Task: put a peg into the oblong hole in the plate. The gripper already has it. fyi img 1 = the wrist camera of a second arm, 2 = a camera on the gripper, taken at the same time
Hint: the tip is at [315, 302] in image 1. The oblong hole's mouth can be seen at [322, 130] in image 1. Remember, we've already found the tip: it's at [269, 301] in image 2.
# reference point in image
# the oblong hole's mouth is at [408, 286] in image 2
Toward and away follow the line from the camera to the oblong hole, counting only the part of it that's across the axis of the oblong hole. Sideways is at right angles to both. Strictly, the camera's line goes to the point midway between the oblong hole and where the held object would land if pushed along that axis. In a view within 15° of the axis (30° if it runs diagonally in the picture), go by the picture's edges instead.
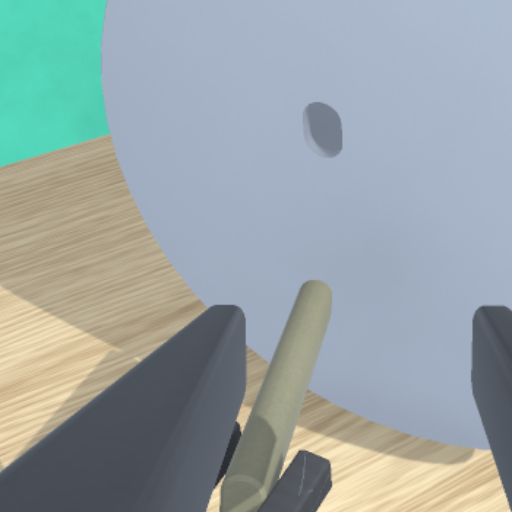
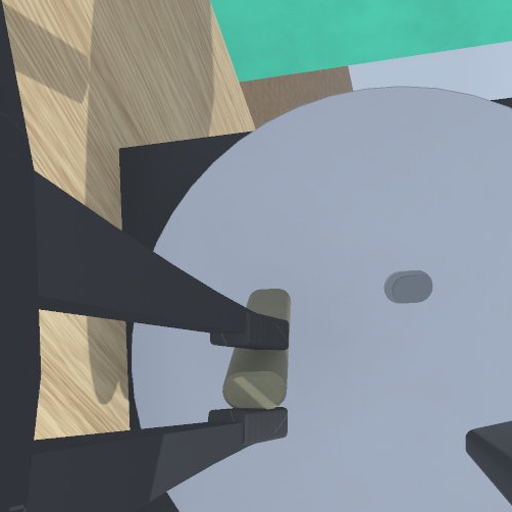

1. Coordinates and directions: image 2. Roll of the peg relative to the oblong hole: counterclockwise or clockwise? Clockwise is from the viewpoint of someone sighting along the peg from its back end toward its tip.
clockwise

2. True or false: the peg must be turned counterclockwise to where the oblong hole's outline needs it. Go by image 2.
True

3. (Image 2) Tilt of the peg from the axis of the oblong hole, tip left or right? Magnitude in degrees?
14.1° left

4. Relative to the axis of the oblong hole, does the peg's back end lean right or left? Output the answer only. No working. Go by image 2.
right

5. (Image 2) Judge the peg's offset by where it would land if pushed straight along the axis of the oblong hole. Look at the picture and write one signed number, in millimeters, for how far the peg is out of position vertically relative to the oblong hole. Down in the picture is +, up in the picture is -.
+4.2 mm

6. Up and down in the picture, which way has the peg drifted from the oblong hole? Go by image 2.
Down

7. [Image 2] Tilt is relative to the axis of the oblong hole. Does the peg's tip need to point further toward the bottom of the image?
Yes

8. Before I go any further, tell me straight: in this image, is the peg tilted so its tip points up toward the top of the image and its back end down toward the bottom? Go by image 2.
Yes

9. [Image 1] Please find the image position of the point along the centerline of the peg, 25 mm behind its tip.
[295, 358]

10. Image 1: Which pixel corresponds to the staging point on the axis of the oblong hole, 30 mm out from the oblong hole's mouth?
[255, 205]

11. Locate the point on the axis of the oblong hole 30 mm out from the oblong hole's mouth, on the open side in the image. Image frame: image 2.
[394, 279]

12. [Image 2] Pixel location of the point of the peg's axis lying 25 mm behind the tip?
[265, 325]

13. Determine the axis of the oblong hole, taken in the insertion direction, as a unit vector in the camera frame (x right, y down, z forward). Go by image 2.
[0.29, 0.01, 0.96]

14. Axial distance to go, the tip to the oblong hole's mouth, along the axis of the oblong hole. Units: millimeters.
13.4 mm

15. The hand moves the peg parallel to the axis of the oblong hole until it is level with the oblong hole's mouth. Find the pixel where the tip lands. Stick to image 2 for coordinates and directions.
[282, 303]

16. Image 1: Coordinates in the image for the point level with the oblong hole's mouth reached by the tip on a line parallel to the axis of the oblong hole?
[340, 267]
